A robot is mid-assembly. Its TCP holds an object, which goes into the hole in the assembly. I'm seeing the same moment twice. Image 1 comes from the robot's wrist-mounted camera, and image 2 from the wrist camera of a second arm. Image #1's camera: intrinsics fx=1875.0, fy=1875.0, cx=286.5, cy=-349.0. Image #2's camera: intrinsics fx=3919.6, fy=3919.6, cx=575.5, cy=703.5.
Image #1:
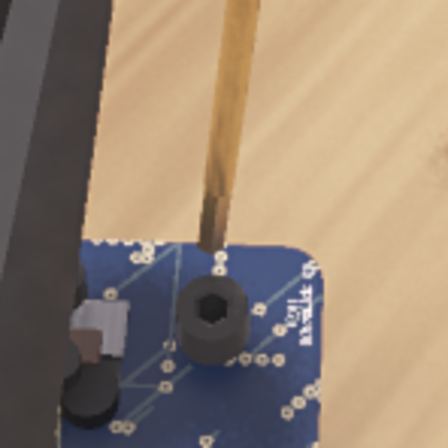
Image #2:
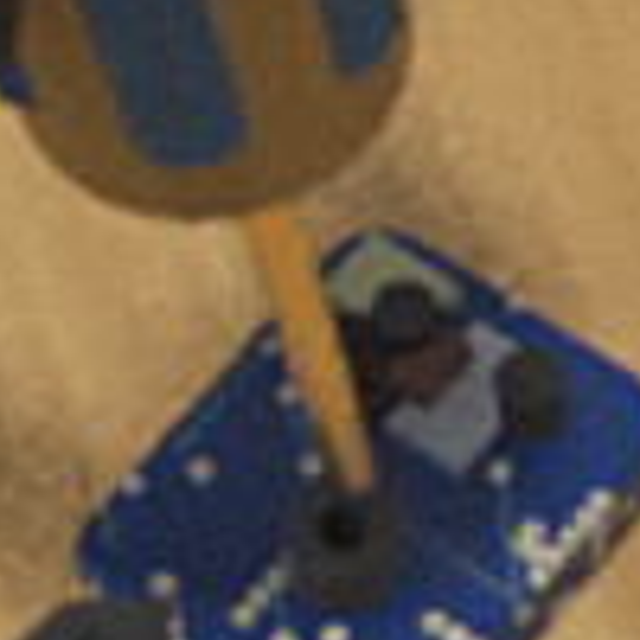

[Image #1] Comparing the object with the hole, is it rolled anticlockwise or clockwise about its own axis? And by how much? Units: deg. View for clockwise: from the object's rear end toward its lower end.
2° anticlockwise

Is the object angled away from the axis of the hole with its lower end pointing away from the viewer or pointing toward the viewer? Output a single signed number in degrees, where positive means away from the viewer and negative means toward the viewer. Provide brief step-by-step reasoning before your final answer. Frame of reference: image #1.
If it were straight, the object would be seen about 34° from end-on
It's seen about 33° from end-on
Its rear end leans 34 - 33 = 1° toward the viewer, so its lower end points away from the viewer
So: 1

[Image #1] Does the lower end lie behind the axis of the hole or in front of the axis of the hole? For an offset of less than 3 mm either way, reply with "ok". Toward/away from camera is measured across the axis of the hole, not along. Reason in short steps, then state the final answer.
Image #1: lower end at (210, 242), hole at (212, 306)
Image #2: lower end at (353, 472), hole at (340, 526)
Let g be the gap along the axis, d the offset away from image #1's camera, and s the offset to the right in image #1
s ≈ 0.1 mm
In image #1 it looks 6.0 mm out along the axis: 0.53 g + 0.85 d = 6.0
In image #2 it looks 3.1 mm out along the axis: 0.49 g - 0.56 d - 0.67 s = 3.1
Solving: g = 8.5 mm, d = 1.8 mm
So: ok

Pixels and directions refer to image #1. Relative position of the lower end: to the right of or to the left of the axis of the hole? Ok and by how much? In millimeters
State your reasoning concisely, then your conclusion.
Lower end at (210, 242), hole at (212, 306)
Gap along the axis ≈ 8.4 mm
Pushed straight in, it lands at (212, 290)
Its miss has a component of 1.1 px to the right
Scale that way ≈ 9.84 px/mm
Offset = 1.1 / 9.84 = 0.1 mm
So: 0.1 mm right

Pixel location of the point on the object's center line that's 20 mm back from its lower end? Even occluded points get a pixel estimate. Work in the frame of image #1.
(227, 119)

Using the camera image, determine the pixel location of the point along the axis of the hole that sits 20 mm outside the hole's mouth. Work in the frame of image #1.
(207, 188)

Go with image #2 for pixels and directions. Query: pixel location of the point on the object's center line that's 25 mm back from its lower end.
(288, 276)

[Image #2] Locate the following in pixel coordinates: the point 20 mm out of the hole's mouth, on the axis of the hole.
(313, 357)

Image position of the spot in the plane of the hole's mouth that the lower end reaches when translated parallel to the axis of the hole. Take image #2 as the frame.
(363, 540)
